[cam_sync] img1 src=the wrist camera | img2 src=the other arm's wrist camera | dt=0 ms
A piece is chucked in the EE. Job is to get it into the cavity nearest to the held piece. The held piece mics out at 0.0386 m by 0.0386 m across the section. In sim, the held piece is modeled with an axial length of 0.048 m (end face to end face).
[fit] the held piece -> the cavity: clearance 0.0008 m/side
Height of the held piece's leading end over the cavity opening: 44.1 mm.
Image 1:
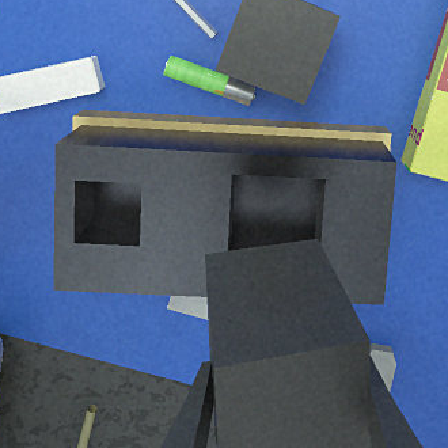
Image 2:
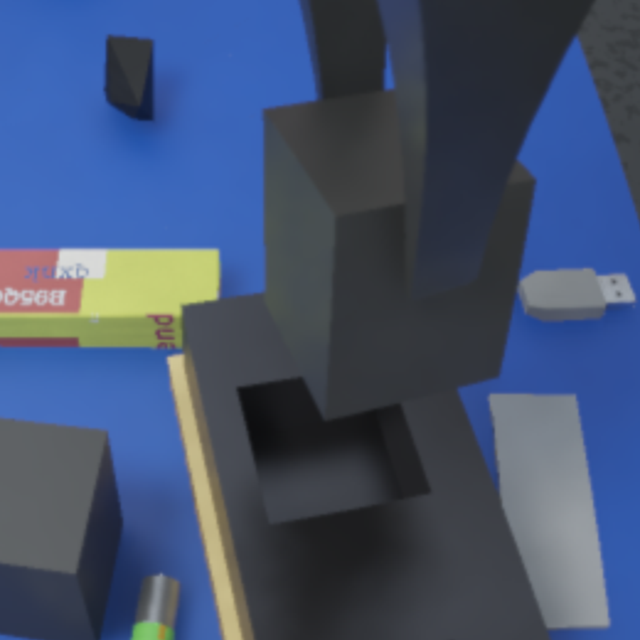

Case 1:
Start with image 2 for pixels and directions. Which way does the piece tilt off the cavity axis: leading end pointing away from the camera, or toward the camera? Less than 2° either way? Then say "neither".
toward

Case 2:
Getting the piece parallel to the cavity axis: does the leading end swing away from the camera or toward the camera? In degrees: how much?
away, 10°

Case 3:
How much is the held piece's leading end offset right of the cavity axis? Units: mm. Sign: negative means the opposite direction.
6.6

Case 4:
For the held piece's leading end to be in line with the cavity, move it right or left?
left

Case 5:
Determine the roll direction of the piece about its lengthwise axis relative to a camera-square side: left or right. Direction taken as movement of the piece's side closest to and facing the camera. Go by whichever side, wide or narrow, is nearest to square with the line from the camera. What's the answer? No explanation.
right

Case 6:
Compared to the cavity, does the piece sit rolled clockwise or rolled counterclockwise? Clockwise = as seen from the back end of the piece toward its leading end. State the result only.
counterclockwise

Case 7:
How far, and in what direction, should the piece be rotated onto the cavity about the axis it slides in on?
5 degrees clockwise

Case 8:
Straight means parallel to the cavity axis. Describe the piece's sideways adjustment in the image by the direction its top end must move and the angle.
Right, 4°

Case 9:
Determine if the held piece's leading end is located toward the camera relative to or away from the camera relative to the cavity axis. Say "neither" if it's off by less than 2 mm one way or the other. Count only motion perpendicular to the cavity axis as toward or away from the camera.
neither

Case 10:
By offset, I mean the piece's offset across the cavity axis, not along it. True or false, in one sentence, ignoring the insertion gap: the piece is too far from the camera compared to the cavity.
False, it is not too far from the camera.

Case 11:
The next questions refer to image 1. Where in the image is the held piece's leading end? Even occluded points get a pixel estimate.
(264, 298)

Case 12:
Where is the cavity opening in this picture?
(276, 221)

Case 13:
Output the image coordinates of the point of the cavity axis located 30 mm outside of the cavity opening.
(276, 260)

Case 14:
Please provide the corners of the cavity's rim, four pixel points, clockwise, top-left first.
(231, 174), (325, 179), (319, 267), (226, 263)

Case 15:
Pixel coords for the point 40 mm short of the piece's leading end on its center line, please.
(289, 396)

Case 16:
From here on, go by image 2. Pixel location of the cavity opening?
(331, 439)

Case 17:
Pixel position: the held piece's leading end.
(378, 337)

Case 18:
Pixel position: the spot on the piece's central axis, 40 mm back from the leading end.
(392, 178)

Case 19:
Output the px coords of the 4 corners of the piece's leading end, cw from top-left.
(264, 300), (422, 267), (499, 377), (324, 421)

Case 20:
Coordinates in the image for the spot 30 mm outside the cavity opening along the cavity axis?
(342, 367)

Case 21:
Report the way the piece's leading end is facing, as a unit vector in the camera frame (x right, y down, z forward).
[0.06, 0.77, 0.63]

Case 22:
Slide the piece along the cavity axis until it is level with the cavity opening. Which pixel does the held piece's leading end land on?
(356, 448)

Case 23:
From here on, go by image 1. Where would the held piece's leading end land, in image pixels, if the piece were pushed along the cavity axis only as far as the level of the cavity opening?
(266, 233)

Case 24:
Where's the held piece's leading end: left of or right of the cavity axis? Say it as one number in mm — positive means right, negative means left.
-4.1

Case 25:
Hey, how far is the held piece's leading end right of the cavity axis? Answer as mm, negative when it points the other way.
-4.1

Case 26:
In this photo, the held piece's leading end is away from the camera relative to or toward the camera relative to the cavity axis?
away

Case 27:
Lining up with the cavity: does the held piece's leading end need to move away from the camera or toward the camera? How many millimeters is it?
toward, 5.3 mm
